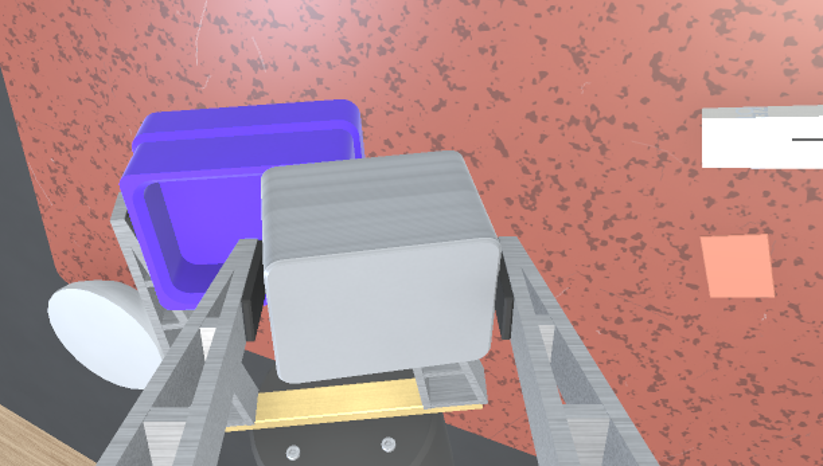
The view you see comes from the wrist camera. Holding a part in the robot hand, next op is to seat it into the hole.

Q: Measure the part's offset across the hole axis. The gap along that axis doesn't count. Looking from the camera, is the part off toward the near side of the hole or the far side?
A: Near side
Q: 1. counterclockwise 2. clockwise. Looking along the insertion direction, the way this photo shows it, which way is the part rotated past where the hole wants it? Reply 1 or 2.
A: 2
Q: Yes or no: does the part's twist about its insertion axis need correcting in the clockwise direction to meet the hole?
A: No
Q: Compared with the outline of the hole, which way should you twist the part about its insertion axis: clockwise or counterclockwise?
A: Twist it counterclockwise.
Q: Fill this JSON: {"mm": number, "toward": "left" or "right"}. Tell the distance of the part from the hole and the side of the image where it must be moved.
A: {"mm": 26, "toward": "left"}
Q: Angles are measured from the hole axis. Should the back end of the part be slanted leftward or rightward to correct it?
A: It should be slanted leftward.
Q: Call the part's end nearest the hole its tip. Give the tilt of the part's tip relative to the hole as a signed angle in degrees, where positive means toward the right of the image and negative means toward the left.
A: -9°
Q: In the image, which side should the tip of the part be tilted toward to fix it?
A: Right
